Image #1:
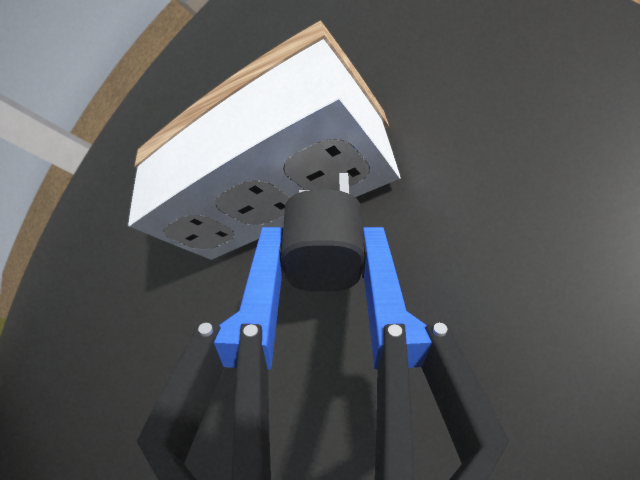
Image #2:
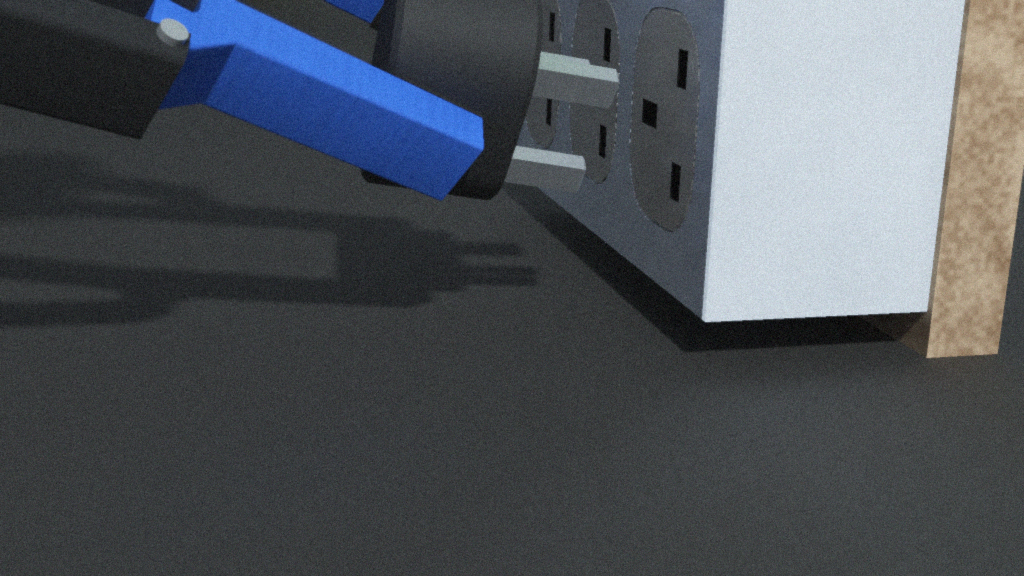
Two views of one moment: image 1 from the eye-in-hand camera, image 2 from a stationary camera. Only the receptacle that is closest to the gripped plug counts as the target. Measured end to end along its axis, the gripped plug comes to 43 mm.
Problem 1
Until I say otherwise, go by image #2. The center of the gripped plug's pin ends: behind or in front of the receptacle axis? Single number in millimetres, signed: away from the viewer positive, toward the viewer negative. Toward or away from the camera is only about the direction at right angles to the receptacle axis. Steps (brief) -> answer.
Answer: Image #2: leading end at (593, 102), receptacle at (662, 118)
Image #1: leading end at (322, 191), receptacle at (327, 169)
Let g be the gap along the axis, d the offset away from image #2's camera, and s the offset downward in image #2
s ≈ -3.3 mm
In image #2 it looks 13.7 mm out along the axis: 0.94 g + 0.34 d = 13.7
In image #1 it looks -4.3 mm across the axis (right is positive): -0.85 d + 0.53 s = -4.3
Solving: g = 13.5 mm, d = 3.0 mm
So: 3.0
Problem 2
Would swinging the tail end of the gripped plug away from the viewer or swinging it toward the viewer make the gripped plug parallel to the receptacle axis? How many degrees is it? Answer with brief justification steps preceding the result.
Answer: If it were straight, the gripped plug would be seen about 73° from end-on
It's seen about 76° from end-on
Its tail end leans 76 - 73 = 3° away from the viewer, so its leading end points toward the viewer
So: toward, 3°
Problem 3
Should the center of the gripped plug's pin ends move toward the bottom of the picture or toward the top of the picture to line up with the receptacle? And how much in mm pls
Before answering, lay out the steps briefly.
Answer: Leading end at (593, 102), receptacle at (662, 118)
Gap along the axis ≈ 13.5 mm
Pushed straight in, it lands at (656, 102)
Its miss has a component of 16.4 px toward the top of the picture
Scale that way ≈ 5.01 px/mm
Offset = 16.4 / 5.01 = 3.3 mm
So: down, 3.3 mm
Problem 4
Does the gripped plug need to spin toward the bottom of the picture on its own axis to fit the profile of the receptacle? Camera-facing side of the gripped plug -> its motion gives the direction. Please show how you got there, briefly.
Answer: Across its leading end, its midline runs from (573, 155) to (614, 45)
Matched to the receptacle, that would run from (579, 171) to (607, 32)
So it's rolled about 31° toward the bottom of the picture
So: no
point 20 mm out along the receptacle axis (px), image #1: (333, 202)
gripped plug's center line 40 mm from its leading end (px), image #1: (322, 264)
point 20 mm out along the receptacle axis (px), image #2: (566, 119)
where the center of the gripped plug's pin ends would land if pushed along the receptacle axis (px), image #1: (319, 170)
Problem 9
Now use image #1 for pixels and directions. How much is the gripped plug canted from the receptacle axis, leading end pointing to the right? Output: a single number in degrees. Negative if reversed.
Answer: 7
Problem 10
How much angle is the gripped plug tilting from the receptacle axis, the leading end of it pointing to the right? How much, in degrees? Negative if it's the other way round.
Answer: 7
